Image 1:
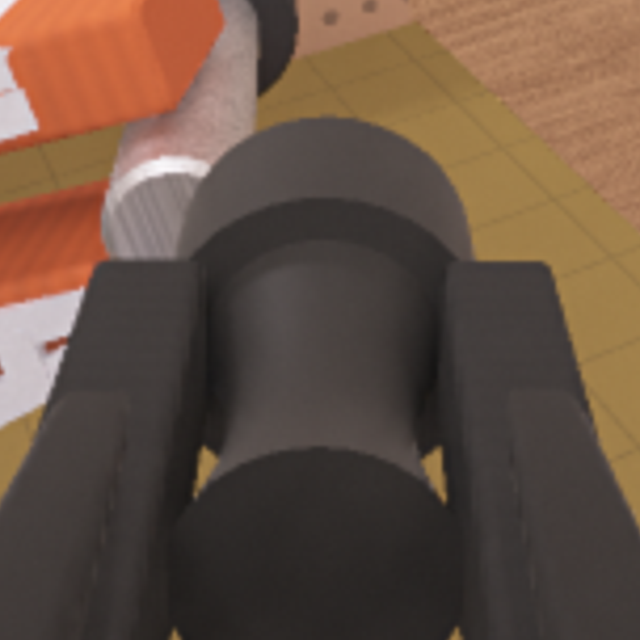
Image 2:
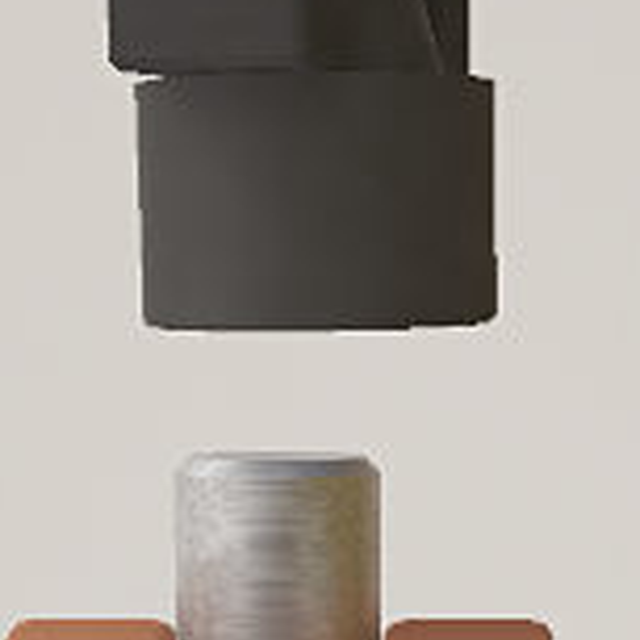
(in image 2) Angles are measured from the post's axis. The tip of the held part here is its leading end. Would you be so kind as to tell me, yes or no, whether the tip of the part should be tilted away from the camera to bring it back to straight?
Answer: No
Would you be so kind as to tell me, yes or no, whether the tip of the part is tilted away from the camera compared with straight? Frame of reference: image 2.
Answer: Yes
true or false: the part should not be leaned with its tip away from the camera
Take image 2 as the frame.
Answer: true
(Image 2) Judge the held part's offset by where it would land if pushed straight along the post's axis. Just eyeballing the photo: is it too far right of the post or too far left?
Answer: It's too far right.
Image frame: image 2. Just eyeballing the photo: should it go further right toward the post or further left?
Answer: It should go further left.
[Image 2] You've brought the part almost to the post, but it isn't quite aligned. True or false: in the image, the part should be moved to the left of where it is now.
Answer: True
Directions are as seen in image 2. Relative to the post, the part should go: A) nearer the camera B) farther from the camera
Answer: A
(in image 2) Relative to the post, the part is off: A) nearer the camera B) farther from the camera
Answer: B
